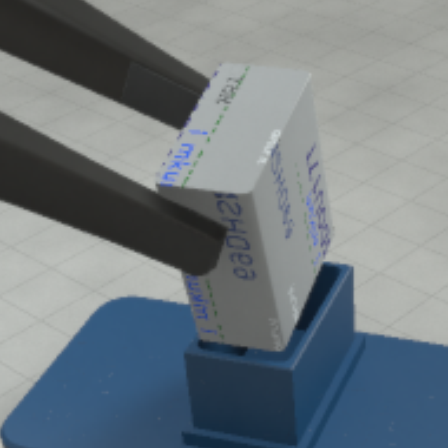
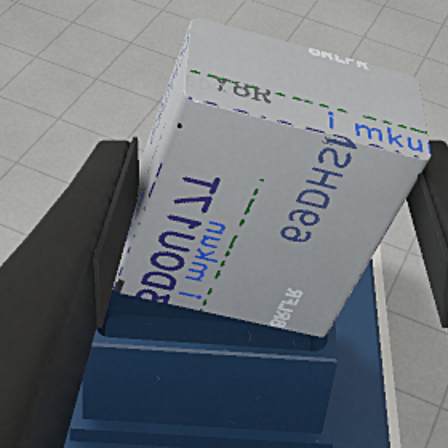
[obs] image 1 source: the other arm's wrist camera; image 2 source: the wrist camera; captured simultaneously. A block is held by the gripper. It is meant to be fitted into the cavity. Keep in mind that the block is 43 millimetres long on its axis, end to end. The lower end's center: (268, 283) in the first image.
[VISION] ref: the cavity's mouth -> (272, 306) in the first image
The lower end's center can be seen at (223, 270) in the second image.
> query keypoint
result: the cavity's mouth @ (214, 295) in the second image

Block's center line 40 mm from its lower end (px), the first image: (236, 135)
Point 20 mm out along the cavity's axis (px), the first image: (265, 226)
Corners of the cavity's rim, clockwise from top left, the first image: (258, 254), (344, 267), (287, 363), (193, 348)
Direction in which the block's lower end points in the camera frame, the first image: [0.10, 0.63, 0.77]
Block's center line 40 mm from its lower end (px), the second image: (303, 99)
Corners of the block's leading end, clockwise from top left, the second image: (123, 203), (324, 251), (328, 339), (109, 291)
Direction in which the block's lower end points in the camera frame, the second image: [-0.32, 0.74, 0.59]
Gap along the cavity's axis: 6.5 mm
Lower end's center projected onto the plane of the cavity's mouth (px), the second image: (220, 295)
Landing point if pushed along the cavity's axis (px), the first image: (270, 308)

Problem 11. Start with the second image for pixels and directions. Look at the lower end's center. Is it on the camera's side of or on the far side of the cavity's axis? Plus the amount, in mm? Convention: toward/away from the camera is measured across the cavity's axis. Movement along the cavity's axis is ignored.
Far side, 0.1 mm

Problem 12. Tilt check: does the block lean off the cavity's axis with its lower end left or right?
Left

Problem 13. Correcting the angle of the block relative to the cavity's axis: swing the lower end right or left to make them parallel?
Right

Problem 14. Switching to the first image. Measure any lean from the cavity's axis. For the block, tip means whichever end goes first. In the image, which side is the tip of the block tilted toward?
Right

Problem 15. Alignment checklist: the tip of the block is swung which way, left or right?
right

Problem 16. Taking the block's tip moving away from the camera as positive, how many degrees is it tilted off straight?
12°

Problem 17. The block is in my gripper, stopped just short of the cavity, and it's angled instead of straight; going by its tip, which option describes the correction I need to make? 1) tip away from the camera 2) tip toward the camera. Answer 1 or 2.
2
